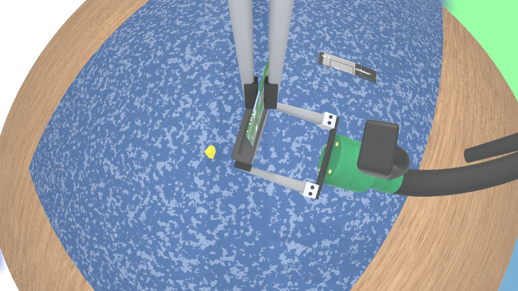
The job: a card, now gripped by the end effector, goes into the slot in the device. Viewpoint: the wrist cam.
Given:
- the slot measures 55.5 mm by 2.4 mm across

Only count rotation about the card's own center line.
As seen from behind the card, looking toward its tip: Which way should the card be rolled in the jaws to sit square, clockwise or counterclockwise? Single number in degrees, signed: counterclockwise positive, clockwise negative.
+15.1
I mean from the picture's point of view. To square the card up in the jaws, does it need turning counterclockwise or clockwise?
Counterclockwise
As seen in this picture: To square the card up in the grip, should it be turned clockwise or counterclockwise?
Counterclockwise
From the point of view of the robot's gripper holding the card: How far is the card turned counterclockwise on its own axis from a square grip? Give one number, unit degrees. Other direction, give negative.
-15.1
